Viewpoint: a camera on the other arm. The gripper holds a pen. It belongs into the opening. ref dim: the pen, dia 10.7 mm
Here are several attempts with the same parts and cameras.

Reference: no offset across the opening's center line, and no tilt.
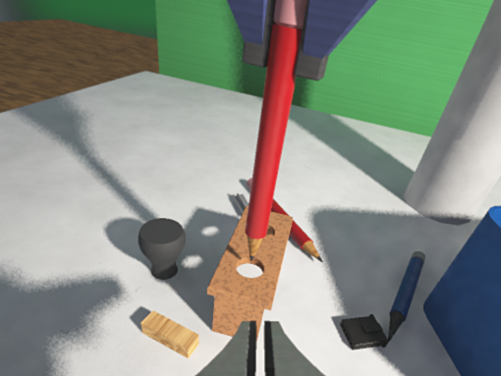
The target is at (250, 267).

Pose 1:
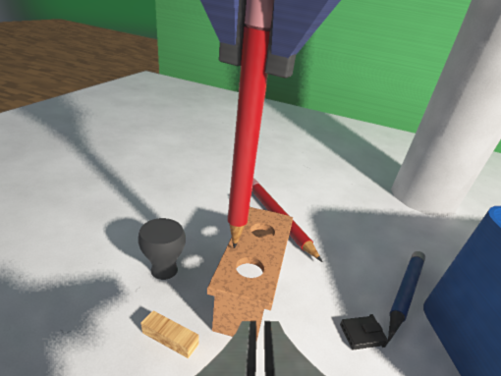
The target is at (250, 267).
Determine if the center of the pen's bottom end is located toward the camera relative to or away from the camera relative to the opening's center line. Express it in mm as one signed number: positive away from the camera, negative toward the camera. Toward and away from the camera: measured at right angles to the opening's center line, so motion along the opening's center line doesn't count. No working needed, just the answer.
12
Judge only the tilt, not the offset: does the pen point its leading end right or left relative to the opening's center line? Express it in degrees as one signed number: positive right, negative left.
0
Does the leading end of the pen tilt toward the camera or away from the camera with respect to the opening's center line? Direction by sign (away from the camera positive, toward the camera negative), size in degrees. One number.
0
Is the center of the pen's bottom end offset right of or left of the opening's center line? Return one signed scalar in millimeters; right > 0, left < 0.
-10
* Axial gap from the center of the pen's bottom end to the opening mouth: 2 mm

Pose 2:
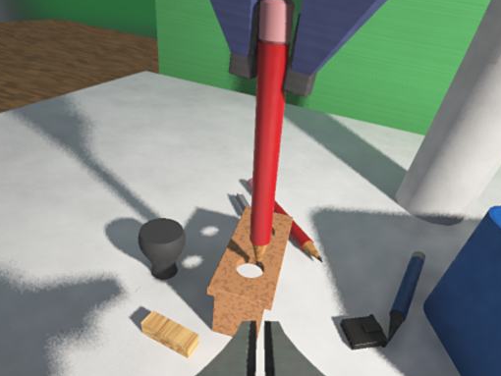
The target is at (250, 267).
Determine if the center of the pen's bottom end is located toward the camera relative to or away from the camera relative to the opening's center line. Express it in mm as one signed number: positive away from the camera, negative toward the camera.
2
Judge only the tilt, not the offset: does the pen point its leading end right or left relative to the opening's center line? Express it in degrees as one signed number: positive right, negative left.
4
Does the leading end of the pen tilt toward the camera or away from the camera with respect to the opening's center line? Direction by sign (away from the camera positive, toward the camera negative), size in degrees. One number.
2
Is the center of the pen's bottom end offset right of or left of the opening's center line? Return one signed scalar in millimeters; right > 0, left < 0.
4
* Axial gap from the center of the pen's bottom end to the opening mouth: 0 mm

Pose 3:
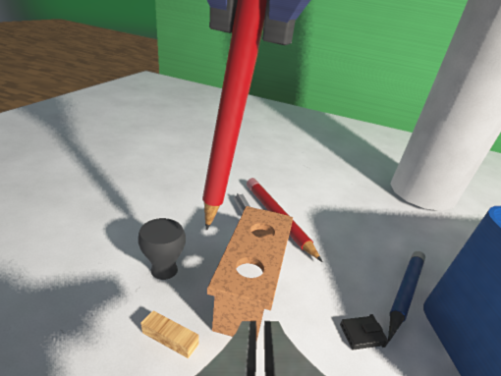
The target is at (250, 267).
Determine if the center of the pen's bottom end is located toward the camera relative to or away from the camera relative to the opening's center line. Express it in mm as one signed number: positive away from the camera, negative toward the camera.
13
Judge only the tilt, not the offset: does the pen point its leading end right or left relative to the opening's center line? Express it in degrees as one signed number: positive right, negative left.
-7
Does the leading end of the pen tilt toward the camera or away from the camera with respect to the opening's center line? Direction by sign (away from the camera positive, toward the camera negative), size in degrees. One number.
-1
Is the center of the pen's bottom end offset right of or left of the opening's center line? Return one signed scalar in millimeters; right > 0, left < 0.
-25
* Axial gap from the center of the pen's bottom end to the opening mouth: 13 mm

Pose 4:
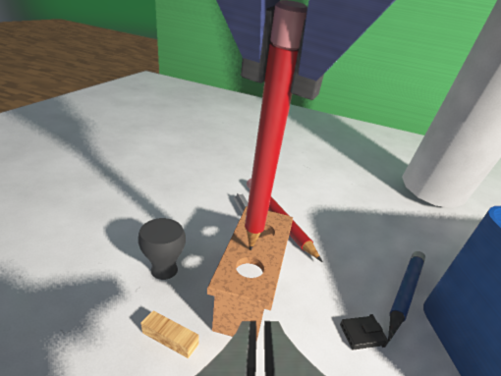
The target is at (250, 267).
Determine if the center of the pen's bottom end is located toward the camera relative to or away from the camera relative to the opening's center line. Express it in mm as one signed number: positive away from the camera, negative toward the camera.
14
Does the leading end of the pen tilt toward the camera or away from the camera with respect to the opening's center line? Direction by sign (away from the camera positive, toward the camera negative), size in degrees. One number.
8
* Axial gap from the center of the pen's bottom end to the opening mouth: 0 mm

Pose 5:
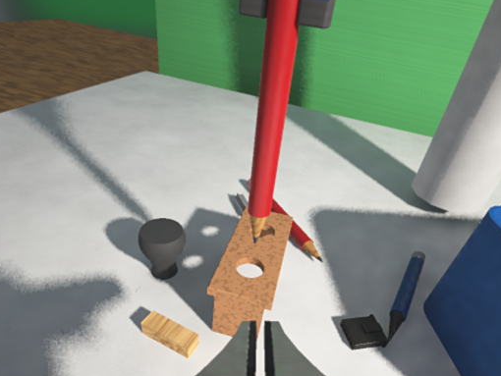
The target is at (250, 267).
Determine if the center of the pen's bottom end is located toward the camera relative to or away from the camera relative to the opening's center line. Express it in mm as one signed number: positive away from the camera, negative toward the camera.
-3
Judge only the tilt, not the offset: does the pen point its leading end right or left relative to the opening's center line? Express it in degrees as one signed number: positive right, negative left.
2
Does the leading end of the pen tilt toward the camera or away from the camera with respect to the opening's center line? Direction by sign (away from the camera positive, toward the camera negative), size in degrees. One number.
0
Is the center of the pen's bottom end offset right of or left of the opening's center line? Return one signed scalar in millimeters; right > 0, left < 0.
0
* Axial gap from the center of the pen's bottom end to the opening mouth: 20 mm

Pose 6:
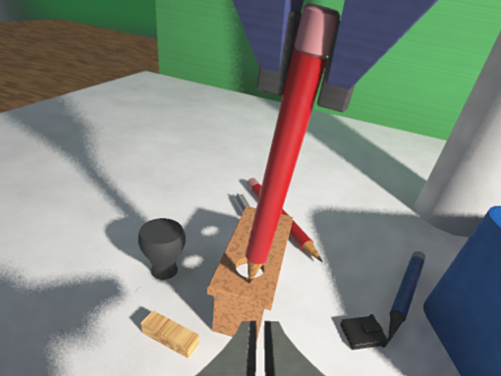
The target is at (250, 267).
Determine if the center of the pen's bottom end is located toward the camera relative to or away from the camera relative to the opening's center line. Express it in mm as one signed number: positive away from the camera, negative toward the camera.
-11
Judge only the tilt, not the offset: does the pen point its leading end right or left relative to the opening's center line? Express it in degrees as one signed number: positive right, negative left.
-4
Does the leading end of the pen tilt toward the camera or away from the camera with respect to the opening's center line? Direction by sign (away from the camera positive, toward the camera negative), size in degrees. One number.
1
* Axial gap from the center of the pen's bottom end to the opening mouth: 0 mm

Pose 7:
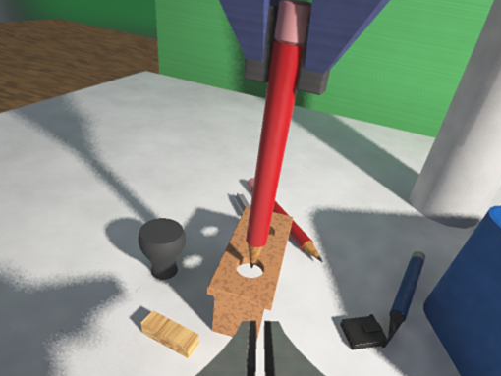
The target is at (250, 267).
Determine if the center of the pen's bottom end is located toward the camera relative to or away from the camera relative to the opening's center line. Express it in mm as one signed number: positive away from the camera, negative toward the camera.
0
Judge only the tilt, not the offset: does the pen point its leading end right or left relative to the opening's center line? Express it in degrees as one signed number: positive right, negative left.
0
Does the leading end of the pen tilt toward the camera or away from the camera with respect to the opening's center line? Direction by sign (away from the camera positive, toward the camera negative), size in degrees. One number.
0
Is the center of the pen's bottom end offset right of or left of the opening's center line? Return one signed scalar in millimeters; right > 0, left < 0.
1
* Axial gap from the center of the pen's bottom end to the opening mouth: 0 mm
